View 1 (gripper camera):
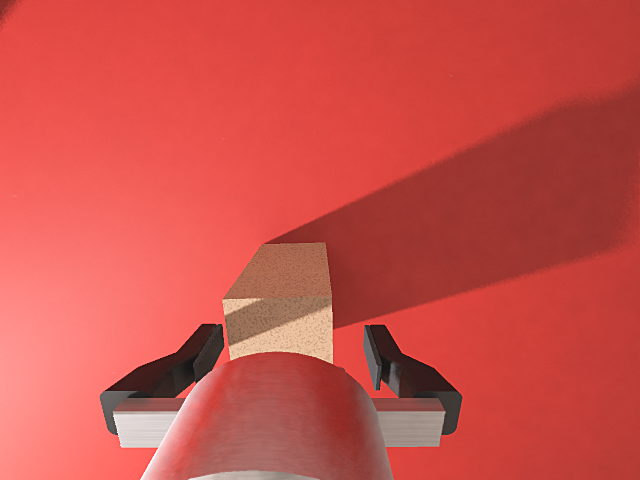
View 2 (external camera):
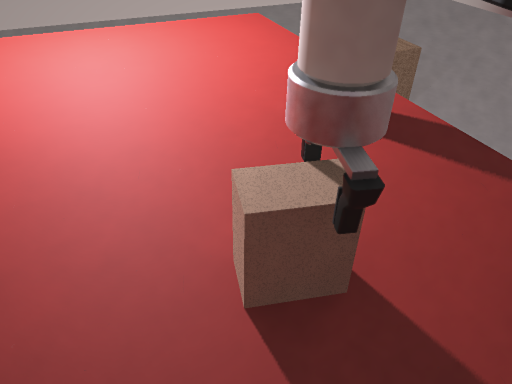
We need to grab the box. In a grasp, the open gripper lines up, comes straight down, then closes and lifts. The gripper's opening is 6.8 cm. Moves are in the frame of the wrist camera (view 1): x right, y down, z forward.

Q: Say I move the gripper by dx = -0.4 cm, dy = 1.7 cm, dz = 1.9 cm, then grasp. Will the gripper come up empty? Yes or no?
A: No

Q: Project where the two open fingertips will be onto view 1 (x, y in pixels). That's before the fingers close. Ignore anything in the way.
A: (229, 353) and (351, 354)

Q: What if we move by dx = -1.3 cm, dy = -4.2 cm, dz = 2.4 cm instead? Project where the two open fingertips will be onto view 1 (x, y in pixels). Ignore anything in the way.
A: (216, 247) and (333, 248)

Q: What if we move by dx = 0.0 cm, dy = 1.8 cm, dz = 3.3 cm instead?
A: (243, 345) and (354, 346)

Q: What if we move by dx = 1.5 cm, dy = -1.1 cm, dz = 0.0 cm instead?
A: (254, 313) and (393, 313)

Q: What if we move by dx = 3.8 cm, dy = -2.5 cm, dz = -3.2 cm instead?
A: (295, 297) and (480, 298)

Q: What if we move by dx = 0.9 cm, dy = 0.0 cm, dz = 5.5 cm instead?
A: (266, 306) and (363, 306)

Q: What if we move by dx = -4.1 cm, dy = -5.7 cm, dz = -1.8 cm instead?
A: (110, 213) and (273, 215)

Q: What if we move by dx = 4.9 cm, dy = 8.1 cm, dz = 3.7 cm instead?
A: (323, 442) and (430, 442)

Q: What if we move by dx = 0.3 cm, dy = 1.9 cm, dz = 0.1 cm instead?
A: (230, 373) and (369, 373)
